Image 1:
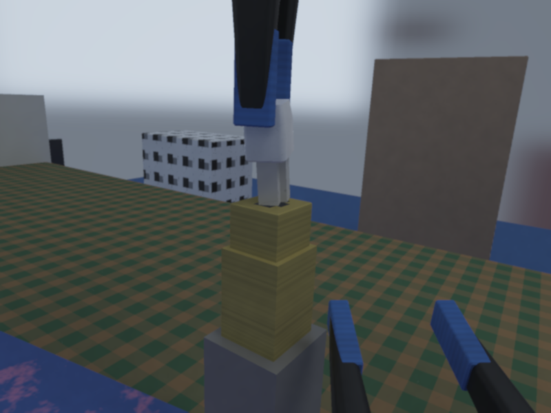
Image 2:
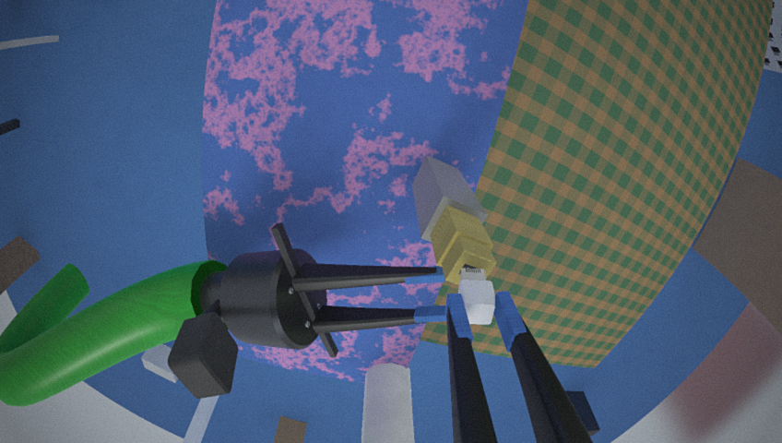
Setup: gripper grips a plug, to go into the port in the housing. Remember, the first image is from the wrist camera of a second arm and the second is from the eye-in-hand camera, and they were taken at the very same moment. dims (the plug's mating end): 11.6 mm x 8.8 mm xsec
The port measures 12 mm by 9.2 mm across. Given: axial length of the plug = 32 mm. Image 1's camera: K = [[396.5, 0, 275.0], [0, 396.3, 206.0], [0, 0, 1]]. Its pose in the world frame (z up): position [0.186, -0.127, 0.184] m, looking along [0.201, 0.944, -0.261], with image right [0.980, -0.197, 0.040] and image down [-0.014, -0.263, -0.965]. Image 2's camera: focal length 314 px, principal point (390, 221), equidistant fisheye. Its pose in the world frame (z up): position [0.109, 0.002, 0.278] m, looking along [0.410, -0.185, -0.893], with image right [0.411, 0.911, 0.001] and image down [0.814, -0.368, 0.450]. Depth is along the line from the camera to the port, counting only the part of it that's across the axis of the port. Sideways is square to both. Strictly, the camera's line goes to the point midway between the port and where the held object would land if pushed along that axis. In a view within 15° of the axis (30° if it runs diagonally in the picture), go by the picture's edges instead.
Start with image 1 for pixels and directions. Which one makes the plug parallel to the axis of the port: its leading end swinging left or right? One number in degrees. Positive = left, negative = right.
5
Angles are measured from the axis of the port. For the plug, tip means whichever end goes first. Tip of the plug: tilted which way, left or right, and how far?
5° to the right
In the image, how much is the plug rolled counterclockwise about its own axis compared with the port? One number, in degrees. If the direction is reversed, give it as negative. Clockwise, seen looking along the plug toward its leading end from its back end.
23
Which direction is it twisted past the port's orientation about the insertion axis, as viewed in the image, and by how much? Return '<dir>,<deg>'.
counterclockwise,23
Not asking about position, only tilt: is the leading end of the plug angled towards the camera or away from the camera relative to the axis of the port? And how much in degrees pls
away, 7°
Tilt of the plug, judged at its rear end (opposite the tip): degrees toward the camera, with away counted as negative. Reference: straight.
7°
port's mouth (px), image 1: (272, 202)
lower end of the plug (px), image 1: (272, 199)
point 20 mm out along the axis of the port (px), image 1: (274, 143)
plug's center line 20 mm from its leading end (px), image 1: (269, 141)
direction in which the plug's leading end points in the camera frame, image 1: [0.04, 0.93, 0.38]
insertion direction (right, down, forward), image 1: [-0.04, 0.96, 0.26]
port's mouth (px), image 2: (471, 272)
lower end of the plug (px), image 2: (471, 273)
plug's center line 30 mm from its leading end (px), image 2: (477, 311)
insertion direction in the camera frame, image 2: [0.00, -0.45, 0.89]
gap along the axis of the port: 1.1 mm
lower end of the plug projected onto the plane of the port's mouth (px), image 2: (471, 272)
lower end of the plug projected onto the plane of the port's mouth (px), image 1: (272, 202)
